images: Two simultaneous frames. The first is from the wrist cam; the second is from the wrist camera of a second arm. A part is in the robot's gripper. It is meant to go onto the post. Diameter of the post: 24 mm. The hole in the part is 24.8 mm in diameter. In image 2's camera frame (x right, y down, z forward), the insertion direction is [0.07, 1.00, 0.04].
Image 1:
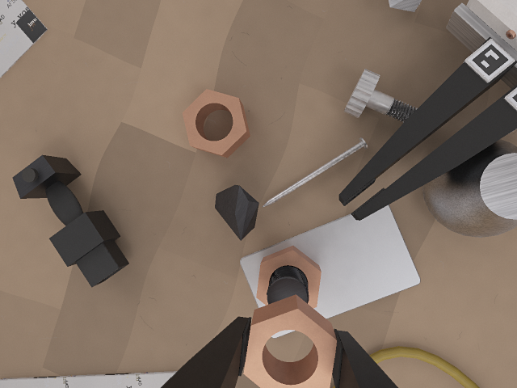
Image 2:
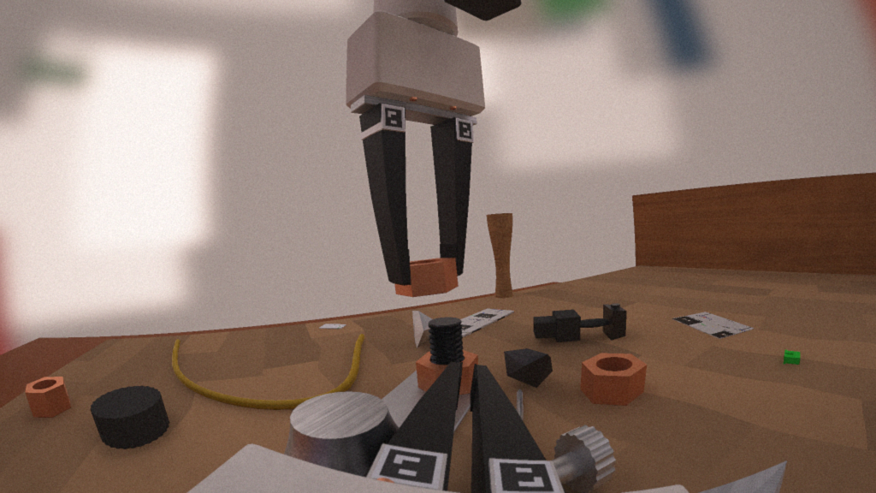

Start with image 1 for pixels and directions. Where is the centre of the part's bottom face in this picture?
[289, 337]

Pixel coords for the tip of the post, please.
[287, 297]

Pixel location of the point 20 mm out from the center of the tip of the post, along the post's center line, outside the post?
[286, 309]

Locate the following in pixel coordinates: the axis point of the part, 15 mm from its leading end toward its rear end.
[289, 351]

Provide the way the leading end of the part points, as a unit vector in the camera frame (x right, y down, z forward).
[0.06, -0.04, 1.00]

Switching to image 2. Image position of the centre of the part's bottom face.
[427, 290]

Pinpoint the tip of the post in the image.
[444, 321]

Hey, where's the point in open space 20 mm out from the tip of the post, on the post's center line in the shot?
[442, 292]

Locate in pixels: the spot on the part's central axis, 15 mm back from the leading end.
[424, 269]

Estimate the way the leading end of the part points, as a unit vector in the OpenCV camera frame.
[0.11, 0.99, 0.04]

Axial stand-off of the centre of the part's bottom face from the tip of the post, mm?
20.6 mm

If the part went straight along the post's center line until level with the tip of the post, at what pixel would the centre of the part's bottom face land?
[429, 318]

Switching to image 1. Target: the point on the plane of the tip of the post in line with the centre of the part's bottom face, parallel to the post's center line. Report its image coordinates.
[289, 322]

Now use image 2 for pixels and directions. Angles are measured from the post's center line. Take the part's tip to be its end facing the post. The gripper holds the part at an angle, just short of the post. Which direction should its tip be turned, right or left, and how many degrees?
Left, 3 degrees

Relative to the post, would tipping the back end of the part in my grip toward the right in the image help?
Yes

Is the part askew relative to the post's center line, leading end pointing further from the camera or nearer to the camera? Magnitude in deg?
0°

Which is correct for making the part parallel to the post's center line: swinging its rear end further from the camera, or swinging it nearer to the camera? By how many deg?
0°

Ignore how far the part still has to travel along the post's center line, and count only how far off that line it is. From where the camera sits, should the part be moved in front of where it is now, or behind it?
in front

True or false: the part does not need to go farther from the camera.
True

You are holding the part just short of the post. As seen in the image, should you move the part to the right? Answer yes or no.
Yes

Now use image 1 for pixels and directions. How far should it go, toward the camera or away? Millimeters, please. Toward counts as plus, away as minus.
+13.7 mm

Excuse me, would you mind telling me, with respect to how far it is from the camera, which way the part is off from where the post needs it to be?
Too far from the camera
